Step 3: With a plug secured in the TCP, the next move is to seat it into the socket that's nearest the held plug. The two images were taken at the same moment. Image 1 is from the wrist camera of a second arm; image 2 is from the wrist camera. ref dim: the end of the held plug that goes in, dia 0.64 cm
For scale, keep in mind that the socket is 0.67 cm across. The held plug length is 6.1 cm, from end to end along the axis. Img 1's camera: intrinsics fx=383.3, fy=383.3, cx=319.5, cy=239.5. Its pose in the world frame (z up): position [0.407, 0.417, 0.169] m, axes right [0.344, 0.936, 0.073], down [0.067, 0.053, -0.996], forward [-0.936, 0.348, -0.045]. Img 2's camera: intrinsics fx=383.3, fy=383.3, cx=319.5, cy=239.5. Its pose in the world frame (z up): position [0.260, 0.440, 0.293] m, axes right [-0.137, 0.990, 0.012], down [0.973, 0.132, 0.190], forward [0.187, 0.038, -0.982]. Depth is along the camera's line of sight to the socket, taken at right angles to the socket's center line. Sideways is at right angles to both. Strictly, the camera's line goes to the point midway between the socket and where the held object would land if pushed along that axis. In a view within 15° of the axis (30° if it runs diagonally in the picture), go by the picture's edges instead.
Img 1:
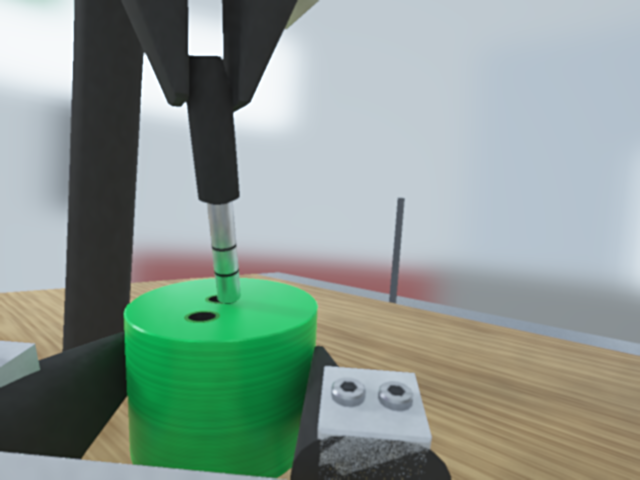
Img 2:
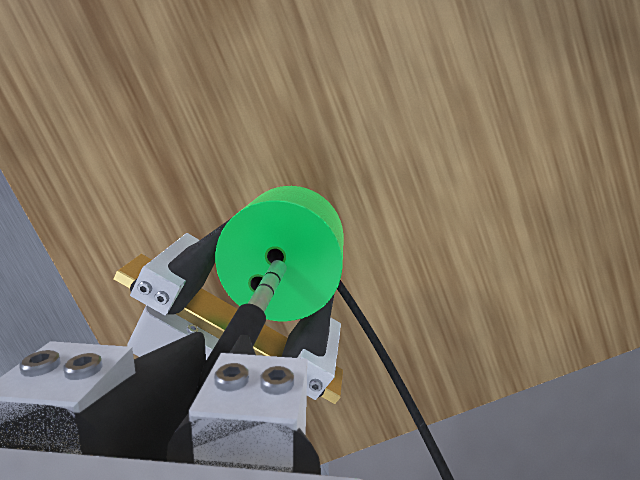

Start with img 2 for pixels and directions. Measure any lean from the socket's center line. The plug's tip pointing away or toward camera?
toward

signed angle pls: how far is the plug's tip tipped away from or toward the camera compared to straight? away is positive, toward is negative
-16°

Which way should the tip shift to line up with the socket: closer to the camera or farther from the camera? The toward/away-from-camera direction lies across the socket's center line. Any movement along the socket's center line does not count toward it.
closer

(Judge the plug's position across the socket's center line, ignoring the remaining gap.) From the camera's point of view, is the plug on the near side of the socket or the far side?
The far side.

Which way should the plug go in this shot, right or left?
It should go left.

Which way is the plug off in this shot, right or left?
It's off to the right.

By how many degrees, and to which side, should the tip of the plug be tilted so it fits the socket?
2° to the left

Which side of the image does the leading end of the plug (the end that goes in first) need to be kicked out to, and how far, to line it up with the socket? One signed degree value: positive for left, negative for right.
2°

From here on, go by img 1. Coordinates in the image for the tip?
[229, 299]

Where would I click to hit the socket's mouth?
[220, 298]

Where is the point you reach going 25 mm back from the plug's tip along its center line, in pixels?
[221, 215]

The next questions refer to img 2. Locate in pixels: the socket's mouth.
[275, 256]

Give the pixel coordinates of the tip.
[279, 265]

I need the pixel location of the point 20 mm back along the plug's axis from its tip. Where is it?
[262, 296]

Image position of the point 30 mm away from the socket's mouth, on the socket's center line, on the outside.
[258, 287]

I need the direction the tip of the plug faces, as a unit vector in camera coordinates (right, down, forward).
[0.22, -0.49, 0.84]

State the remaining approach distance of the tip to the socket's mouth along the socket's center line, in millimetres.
1 mm

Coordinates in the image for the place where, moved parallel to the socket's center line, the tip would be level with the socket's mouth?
[279, 265]

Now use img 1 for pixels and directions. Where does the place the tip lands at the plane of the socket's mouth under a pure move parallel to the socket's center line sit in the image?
[229, 302]
